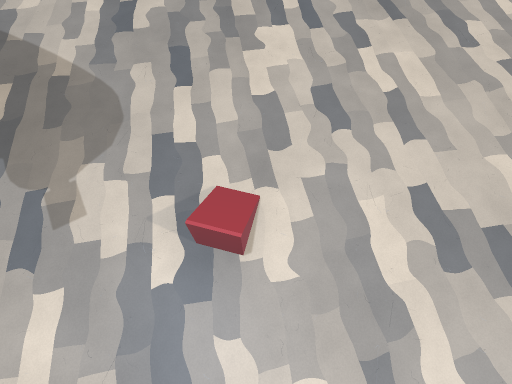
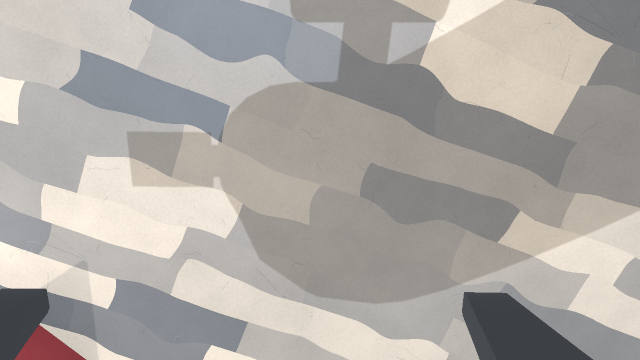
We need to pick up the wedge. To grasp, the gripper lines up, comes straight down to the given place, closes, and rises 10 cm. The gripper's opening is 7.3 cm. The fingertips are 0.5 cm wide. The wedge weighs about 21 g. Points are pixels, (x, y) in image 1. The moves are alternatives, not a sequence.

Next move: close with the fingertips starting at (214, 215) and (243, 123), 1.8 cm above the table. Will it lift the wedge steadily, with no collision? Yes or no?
No

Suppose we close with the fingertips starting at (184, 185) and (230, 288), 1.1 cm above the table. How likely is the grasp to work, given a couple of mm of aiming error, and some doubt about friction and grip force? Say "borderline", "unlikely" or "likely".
unlikely

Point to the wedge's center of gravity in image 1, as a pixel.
(225, 220)
